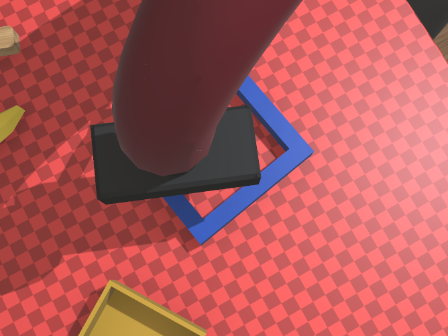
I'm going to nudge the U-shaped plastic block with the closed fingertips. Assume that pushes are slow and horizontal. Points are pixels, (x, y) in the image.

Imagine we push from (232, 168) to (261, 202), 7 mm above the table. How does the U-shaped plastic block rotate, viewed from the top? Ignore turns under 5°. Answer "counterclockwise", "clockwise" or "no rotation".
no rotation
